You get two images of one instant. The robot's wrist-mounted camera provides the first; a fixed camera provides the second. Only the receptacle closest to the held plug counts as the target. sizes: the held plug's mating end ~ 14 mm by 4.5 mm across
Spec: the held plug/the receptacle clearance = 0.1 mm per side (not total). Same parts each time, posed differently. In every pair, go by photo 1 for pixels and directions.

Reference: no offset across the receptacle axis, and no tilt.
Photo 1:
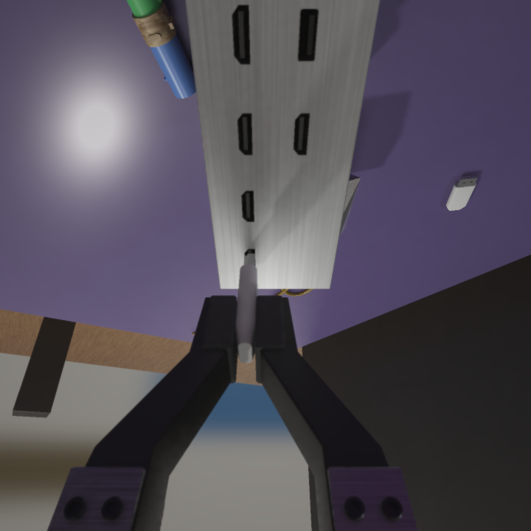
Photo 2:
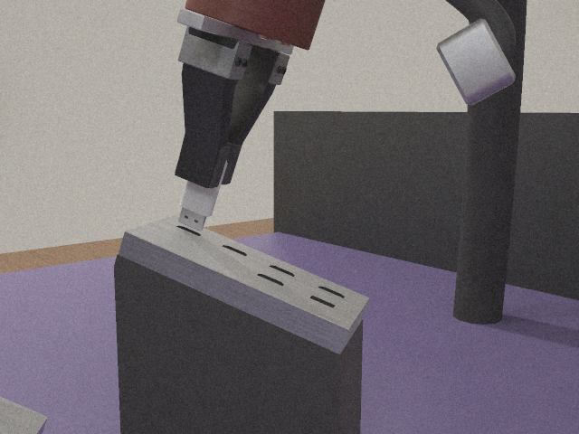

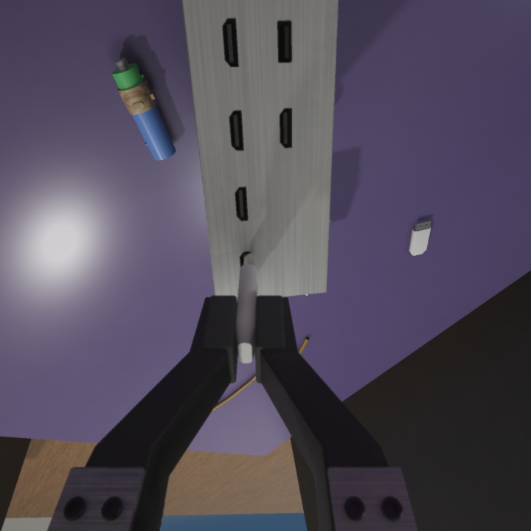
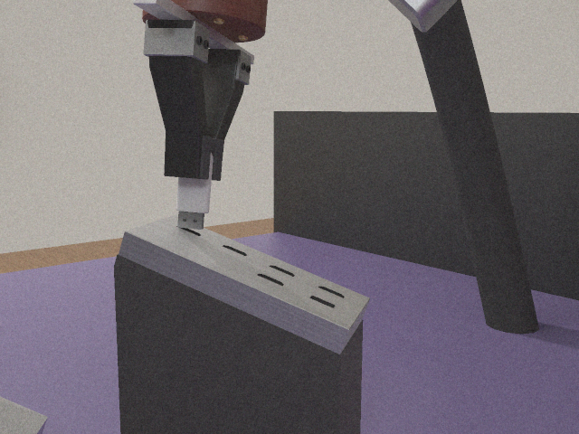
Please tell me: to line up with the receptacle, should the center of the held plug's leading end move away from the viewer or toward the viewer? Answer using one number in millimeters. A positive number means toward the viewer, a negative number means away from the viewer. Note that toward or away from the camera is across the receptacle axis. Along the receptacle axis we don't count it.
-0.9
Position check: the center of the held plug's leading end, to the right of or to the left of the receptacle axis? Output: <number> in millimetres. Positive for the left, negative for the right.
-1.8
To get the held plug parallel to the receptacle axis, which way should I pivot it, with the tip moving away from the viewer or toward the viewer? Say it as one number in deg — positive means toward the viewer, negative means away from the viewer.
-15
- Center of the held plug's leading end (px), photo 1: (249, 265)

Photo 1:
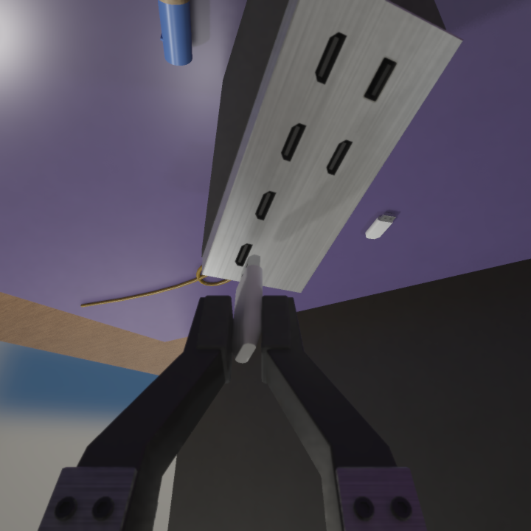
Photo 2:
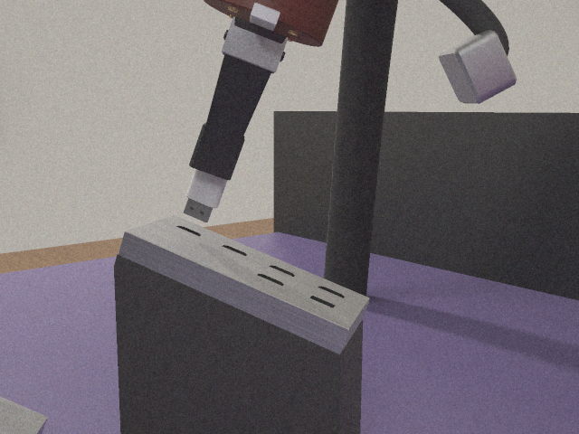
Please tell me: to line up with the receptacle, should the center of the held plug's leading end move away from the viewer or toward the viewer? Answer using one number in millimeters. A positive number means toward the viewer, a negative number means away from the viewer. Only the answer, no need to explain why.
-1.4
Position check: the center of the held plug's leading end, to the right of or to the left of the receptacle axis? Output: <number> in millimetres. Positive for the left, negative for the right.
-2.6
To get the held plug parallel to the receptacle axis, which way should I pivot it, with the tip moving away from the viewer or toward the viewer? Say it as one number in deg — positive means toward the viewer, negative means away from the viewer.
+3
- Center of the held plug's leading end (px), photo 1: (249, 265)

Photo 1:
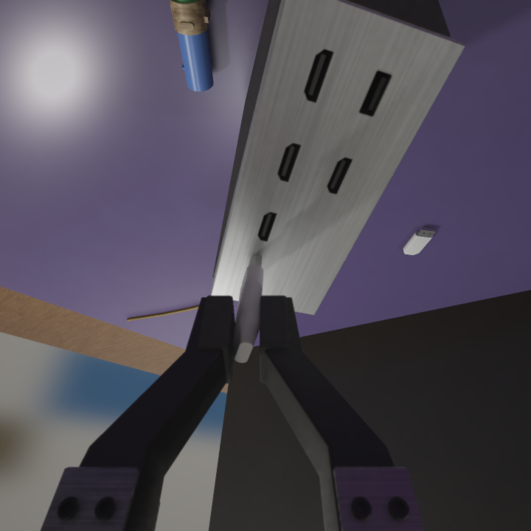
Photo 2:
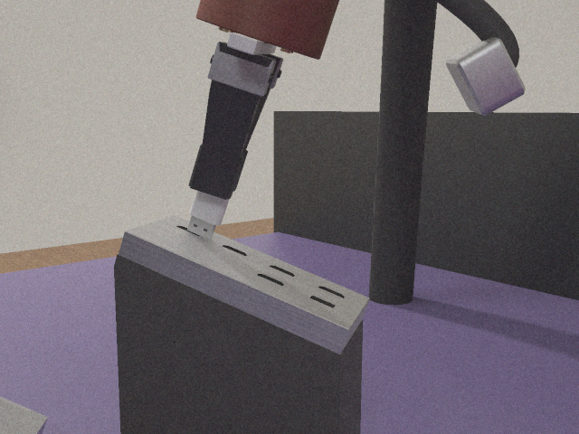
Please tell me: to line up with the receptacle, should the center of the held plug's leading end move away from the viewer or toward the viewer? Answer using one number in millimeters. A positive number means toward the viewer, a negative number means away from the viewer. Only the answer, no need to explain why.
-6.3
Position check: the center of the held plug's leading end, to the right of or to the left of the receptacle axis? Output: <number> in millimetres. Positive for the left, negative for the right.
-1.4
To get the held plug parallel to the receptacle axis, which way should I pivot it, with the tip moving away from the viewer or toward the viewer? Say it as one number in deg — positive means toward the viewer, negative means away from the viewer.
+1
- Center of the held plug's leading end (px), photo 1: (253, 266)

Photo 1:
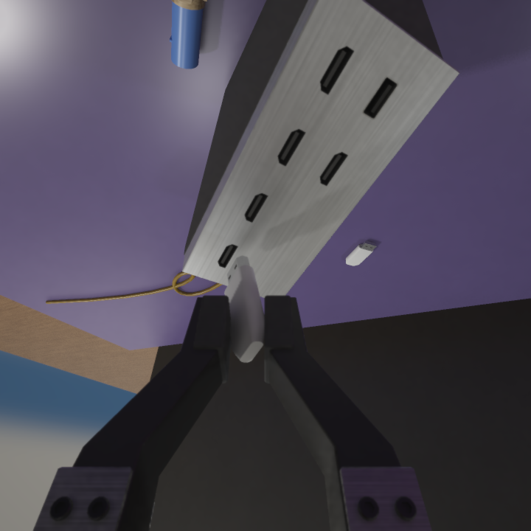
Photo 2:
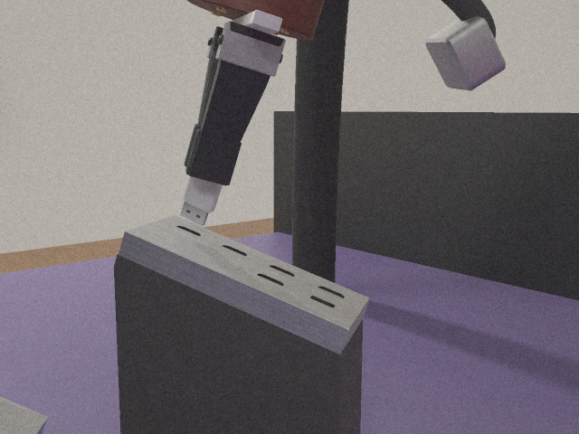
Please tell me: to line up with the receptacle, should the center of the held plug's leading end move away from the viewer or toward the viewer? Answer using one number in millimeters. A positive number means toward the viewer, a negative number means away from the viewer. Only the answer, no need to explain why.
0.0
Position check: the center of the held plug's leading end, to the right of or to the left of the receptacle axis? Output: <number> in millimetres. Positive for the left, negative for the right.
-4.2
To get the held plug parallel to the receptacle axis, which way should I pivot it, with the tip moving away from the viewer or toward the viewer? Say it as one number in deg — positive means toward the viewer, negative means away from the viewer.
+1
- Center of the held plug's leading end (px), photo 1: (236, 267)
